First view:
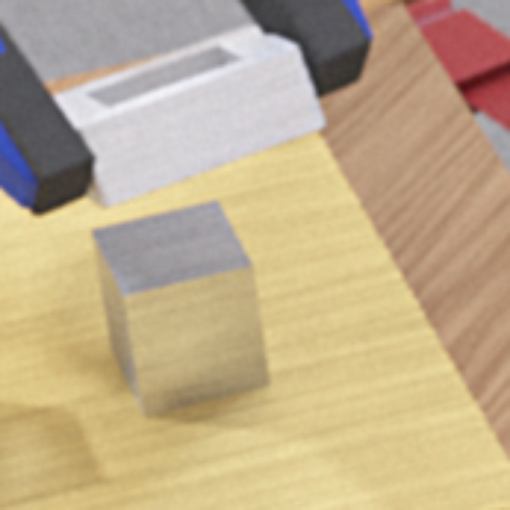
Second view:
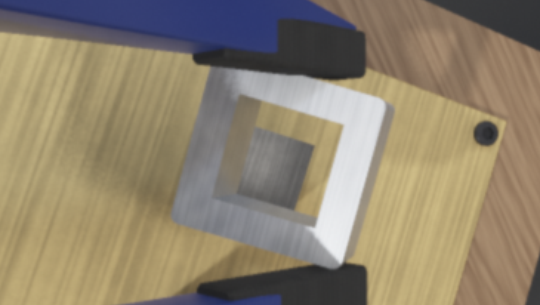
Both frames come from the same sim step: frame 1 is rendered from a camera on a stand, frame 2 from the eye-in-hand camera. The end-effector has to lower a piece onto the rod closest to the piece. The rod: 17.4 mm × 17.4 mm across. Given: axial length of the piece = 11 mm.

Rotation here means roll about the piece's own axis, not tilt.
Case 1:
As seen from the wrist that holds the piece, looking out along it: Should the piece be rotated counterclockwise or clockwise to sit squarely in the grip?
counterclockwise
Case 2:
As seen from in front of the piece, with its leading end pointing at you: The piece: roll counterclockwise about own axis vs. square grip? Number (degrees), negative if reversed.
16
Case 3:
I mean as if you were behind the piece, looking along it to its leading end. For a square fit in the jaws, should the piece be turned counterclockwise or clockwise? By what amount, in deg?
16° counterclockwise
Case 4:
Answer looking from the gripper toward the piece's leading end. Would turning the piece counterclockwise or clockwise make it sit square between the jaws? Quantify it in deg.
16° counterclockwise
